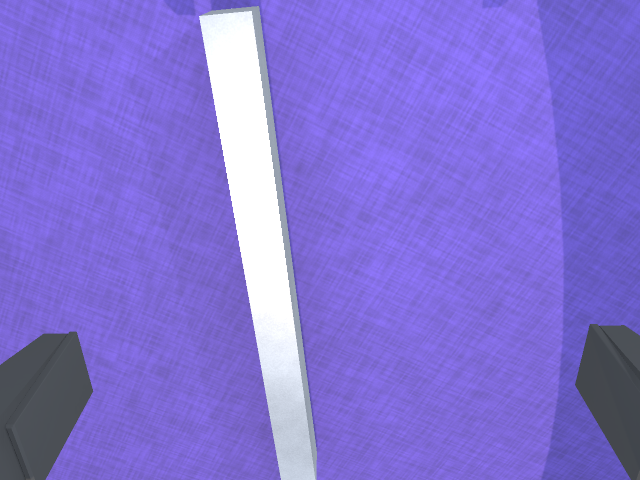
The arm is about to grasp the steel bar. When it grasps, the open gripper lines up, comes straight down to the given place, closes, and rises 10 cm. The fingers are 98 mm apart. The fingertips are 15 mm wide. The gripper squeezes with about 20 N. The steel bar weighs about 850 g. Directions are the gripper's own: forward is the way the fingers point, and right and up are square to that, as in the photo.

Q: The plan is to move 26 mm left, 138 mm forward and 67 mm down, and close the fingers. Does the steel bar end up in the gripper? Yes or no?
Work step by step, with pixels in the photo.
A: Open fingertips: [173, 285] and [377, 282]
Their height above the table: 6 mm
Way in: clear.
The fingers overlap it by 18 mm from their tips.
Width at the pads: 19 mm
Once gripped, the pads press on it head-on.
Weight: about 850 g
Center of mass: [272, 289], 1 mm horizontally from the middle of where it's gripped
The pads can hold that.
Answer: Yes

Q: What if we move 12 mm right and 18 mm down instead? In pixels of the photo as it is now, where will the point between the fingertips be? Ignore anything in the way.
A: [389, 426]

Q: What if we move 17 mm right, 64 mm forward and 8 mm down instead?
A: [383, 243]
